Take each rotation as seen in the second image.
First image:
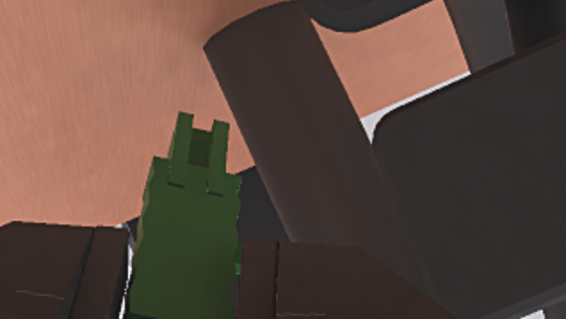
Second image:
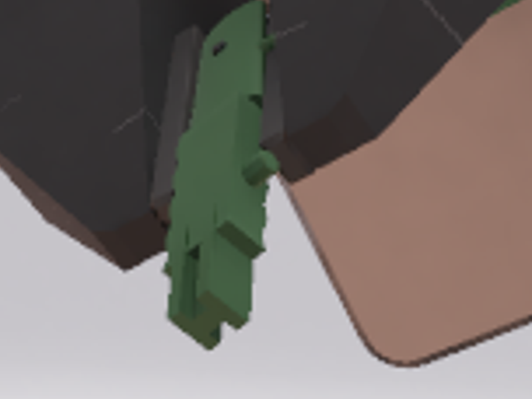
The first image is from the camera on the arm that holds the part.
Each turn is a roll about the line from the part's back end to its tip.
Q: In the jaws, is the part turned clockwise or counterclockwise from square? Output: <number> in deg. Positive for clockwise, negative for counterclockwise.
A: -11.2
